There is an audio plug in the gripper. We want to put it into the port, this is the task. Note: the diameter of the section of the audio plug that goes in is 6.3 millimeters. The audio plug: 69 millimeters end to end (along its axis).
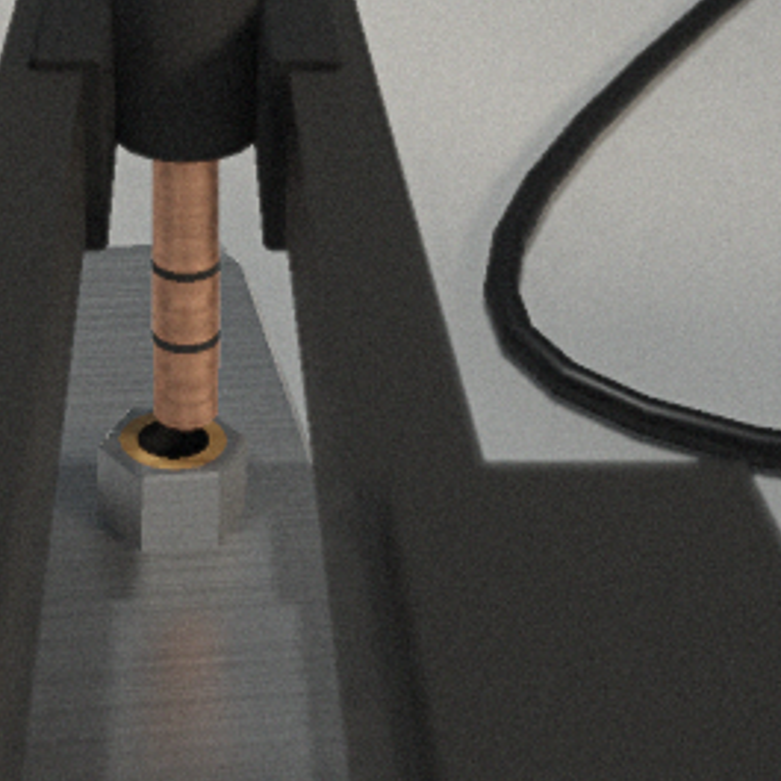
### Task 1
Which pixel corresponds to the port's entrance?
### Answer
(173, 439)
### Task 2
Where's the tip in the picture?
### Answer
(185, 418)
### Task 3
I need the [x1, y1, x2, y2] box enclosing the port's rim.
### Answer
[136, 419, 209, 459]
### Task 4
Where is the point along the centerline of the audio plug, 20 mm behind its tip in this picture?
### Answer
(185, 232)
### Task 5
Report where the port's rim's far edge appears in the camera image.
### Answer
(173, 419)
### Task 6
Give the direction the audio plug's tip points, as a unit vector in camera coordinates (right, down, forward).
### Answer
[0.00, 0.94, 0.33]
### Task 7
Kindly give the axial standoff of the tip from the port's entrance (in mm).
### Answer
2 mm
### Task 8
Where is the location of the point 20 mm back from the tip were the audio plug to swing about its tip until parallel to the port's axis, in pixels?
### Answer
(190, 231)
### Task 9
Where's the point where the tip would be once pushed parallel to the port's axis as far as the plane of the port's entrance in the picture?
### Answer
(185, 440)
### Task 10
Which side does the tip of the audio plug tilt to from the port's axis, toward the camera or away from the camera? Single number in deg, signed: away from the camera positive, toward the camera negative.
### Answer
1
